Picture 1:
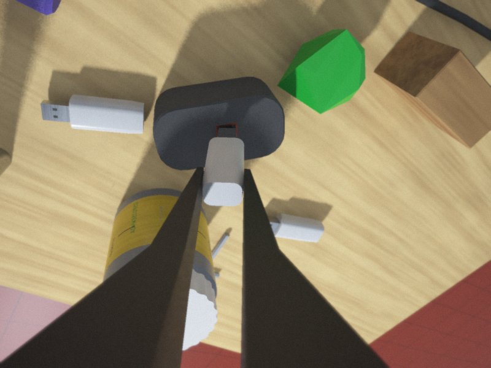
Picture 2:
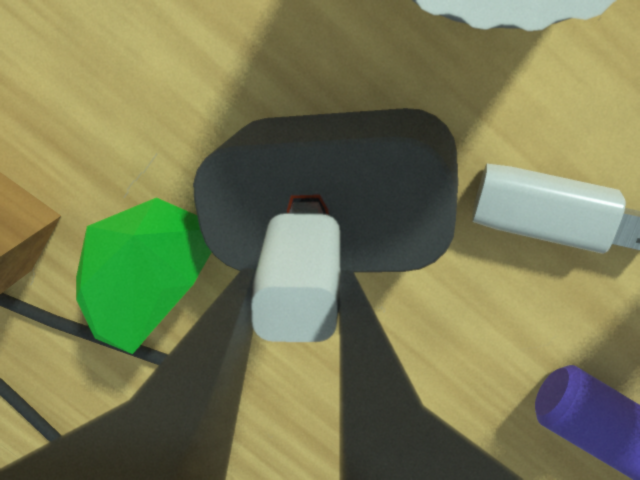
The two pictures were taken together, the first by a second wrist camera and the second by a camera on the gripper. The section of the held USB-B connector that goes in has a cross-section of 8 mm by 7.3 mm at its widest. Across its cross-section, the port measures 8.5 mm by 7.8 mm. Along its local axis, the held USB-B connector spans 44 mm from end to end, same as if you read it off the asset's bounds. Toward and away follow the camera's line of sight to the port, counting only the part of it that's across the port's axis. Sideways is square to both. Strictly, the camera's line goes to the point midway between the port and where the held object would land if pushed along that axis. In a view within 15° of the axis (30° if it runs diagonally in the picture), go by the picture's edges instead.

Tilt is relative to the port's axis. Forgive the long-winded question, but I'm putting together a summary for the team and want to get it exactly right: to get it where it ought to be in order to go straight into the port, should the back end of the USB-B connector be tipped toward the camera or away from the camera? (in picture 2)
Away
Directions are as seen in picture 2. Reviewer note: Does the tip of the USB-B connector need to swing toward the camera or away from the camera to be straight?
The tip needs to swing 6.6° toward the camera.
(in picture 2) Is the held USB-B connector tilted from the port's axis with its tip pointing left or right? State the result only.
left
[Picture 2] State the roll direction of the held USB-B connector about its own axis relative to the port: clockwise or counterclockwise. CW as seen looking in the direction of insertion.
clockwise
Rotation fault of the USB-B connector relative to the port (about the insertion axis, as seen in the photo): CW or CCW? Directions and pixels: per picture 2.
CW
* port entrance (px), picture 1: [227, 133]
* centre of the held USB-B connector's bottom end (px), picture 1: [227, 135]
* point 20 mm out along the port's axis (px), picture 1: [234, 154]
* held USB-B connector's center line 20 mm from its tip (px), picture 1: [225, 158]
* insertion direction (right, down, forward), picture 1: [-0.18, -0.57, 0.80]
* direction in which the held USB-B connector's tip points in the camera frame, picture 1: [0.01, -0.59, 0.81]
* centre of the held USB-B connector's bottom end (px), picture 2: [306, 217]
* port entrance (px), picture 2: [307, 213]
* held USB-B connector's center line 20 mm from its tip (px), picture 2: [301, 253]
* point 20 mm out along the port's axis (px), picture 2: [285, 250]
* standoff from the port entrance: 1.9 mm
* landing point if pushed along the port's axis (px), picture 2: [308, 214]
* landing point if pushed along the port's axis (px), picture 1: [227, 133]
